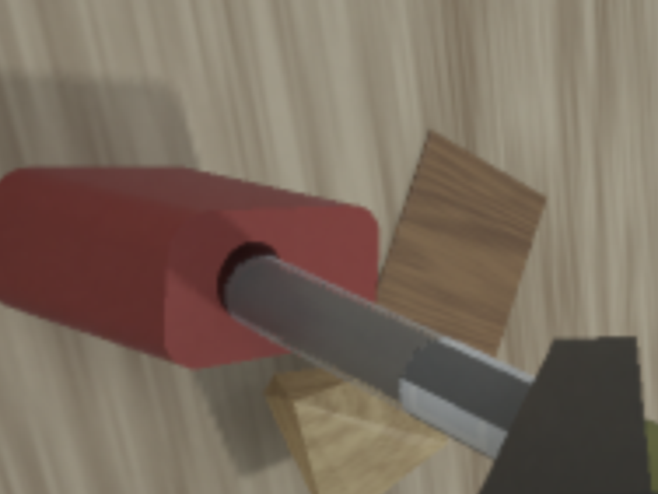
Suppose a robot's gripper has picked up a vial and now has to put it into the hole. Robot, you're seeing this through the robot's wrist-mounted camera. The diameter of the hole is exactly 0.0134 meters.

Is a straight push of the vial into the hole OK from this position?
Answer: Not yet. Swing the vial's tail end 6° toward the top of the picture and 9° away from the viewer, pivoting on its tip. Shift the vial 1.3 mm toward the top of the picture and 0.8 mm toward the viewer. Then slide it straight in.
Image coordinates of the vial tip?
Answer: (256, 289)
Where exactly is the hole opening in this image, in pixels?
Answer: (250, 280)
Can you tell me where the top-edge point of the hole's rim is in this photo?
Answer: (262, 242)
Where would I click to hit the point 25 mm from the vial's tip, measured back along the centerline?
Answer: (341, 332)
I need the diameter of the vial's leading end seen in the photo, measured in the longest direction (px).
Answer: 67
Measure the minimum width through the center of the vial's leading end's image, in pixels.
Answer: 57
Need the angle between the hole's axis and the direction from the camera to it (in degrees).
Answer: 42
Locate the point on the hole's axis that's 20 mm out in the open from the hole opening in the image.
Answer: (336, 304)
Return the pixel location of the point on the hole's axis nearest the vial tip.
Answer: (255, 281)
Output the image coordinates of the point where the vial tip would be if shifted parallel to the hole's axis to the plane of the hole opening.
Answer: (252, 288)
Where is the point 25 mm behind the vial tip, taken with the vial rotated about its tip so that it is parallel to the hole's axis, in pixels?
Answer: (366, 320)
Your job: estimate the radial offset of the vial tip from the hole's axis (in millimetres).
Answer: 1.5
